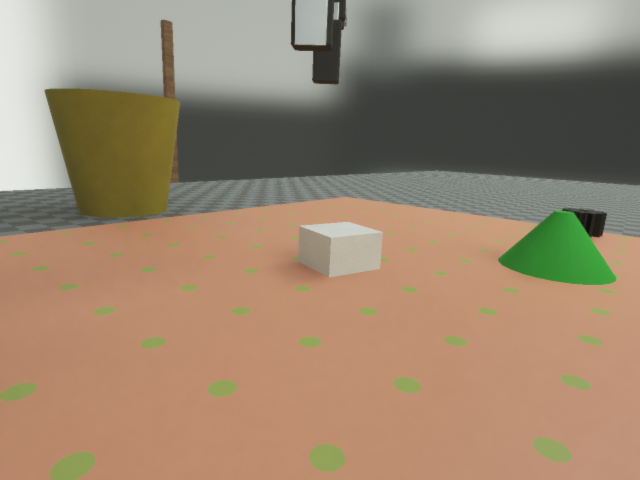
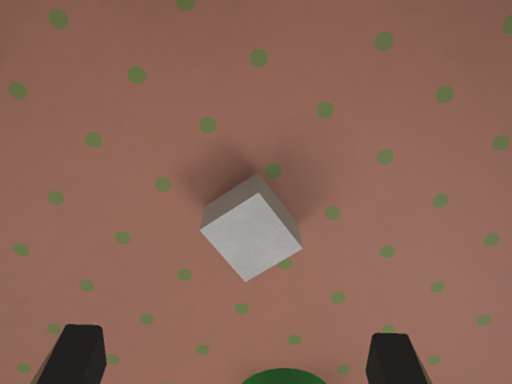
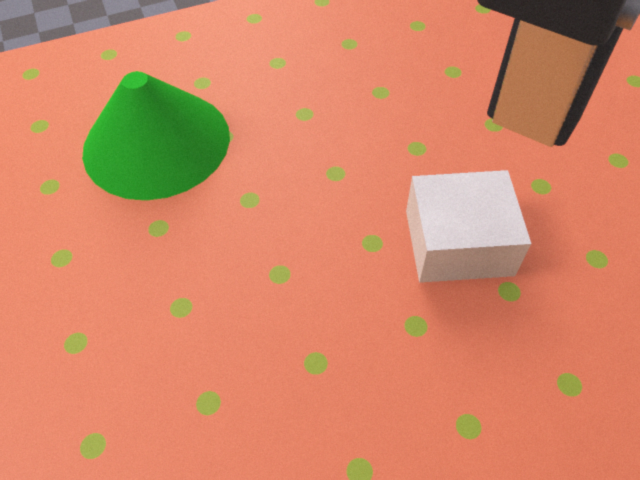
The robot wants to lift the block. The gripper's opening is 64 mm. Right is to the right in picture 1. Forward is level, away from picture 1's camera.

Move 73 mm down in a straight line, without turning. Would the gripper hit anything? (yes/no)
no
